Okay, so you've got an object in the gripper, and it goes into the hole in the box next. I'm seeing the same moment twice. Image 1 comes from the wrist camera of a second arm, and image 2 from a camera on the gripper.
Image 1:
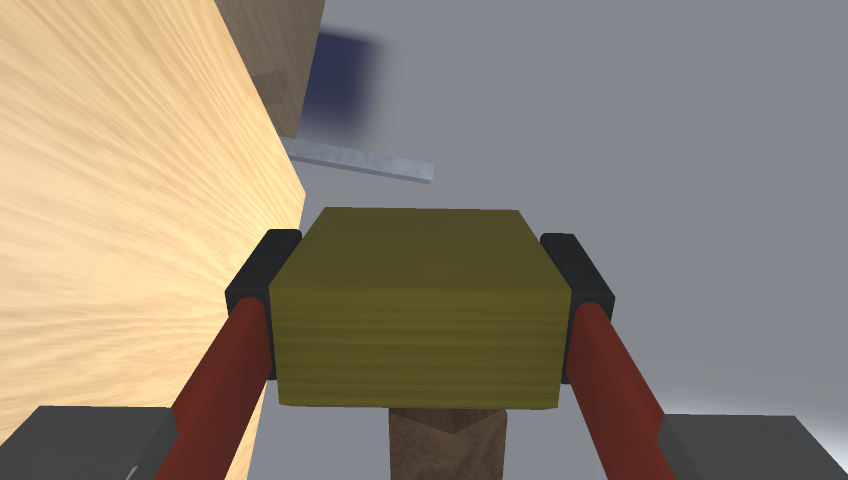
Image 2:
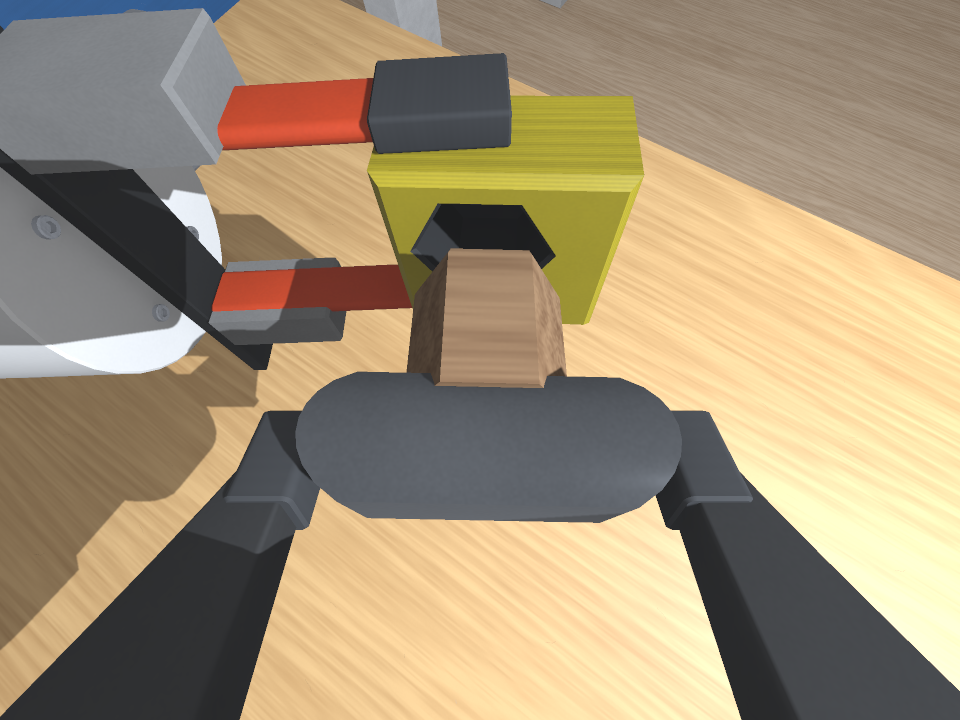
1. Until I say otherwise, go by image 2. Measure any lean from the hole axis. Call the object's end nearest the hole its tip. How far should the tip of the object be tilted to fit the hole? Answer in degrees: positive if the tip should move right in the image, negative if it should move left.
+4°
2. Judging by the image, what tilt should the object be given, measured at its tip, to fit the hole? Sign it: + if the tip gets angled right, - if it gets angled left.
4°
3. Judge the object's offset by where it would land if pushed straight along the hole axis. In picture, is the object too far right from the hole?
Yes
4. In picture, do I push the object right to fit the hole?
No
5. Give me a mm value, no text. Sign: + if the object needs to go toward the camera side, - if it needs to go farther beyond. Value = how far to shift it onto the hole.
-1.0
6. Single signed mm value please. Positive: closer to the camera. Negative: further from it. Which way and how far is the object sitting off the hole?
1.0
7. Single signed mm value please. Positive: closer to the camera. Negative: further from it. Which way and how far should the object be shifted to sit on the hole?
-1.0
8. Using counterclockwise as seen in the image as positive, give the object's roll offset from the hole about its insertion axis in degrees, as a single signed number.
-4
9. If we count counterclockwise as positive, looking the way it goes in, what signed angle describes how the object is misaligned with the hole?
-4°
